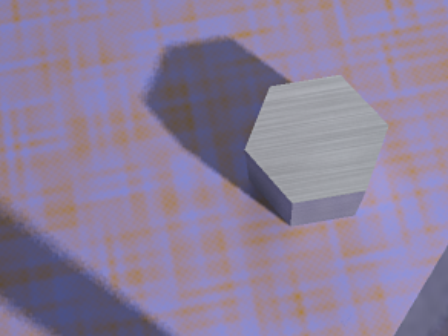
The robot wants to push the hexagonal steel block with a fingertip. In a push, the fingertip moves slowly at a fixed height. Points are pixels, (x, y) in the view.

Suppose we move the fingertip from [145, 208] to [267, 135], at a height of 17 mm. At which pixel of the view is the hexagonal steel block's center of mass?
[314, 153]

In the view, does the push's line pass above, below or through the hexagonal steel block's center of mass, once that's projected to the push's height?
Above it

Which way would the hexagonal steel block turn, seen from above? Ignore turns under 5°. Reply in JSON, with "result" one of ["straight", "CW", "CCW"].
{"result": "CW"}
